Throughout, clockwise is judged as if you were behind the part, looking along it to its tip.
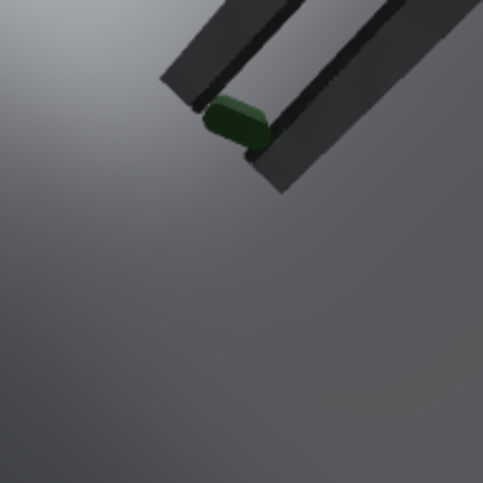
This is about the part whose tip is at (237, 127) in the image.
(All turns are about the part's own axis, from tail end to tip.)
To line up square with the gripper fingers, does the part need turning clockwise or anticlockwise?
Anticlockwise
